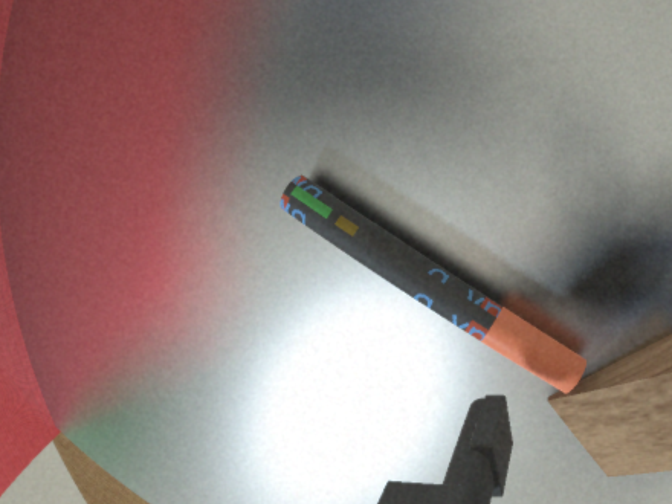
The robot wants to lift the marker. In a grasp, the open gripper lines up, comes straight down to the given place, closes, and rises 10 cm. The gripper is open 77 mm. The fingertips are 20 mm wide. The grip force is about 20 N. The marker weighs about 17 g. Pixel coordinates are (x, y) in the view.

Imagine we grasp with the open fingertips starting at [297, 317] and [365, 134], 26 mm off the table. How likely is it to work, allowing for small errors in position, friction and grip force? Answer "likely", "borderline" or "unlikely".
unlikely
